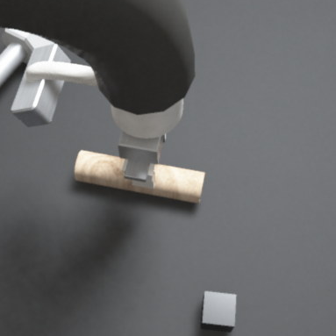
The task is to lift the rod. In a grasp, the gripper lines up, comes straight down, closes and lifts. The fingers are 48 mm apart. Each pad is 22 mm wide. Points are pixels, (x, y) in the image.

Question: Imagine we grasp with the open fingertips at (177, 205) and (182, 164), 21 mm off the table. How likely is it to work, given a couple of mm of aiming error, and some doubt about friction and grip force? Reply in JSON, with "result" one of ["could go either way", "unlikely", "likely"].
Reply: {"result": "could go either way"}
